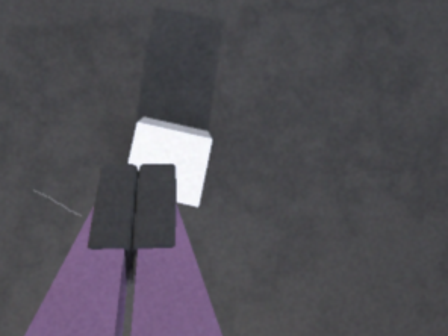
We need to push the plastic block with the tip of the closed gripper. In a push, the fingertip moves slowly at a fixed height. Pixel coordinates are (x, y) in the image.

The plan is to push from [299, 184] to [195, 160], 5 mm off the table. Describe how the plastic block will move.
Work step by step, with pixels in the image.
In the image, it goes mostly left.
The center of mass is at [168, 158]. Projected to the push's height, it's at [169, 154].
The push's line passes through the center of mass.
Pushing left, through the center of mass, slides it with almost no turn.
Answer: It slides along with almost no turn.
